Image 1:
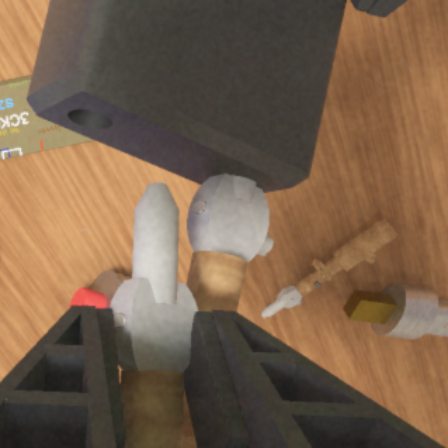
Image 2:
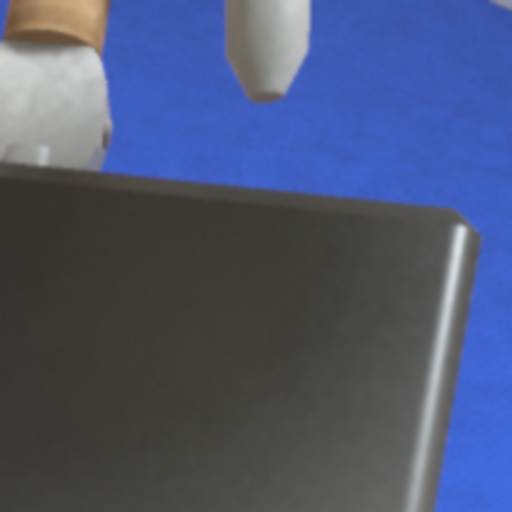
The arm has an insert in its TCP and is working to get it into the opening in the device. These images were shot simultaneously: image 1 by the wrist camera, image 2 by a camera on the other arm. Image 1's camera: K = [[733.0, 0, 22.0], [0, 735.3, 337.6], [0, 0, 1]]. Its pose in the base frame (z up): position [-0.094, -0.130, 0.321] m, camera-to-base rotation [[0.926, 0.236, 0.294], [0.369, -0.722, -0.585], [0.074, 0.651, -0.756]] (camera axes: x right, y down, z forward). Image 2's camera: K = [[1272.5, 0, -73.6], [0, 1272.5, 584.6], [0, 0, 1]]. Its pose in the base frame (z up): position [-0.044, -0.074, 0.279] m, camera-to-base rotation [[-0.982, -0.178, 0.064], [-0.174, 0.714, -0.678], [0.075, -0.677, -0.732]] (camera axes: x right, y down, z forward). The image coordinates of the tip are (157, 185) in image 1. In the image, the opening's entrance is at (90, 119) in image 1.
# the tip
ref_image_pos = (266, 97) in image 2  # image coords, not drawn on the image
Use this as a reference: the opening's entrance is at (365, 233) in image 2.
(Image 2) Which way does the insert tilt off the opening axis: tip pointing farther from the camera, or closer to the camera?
Farther
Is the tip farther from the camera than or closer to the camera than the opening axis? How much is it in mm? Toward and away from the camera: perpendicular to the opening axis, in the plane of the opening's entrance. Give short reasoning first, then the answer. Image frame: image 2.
Image 2: tip at (266, 97), opening at (365, 233)
Image 1: tip at (157, 185), opening at (90, 119)
Let g be the gap along the axis, d the offset away from image 2's camera, and s the offset to the right in image 2
s ≈ -8.5 mm
In image 2 it looks 8.6 mm out along the axis: 0.94 g - 0.33 d - 0.01 s = 8.6
In image 1 it looks 6.0 mm out along the axis: 0.94 g + 0.31 d - 0.17 s = 6.0
Solving: g = 6.9 mm, d = -6.2 mm
Final answer: Closer, 6.2 mm
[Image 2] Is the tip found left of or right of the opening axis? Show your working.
Tip at (266, 97), opening at (365, 233)
Gap along the axis ≈ 6.9 mm
Pushed straight in, it lands at (249, 192)
Its miss has a component of 121.3 px left
Scale that way ≈ 14.31 px/mm
Offset = 121.3 / 14.31 = 8.5 mm
Final answer: Left
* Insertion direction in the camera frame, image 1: [0.23, -0.97, 0.06]
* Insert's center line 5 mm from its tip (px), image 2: (266, 25)
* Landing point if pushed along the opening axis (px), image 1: (168, 133)
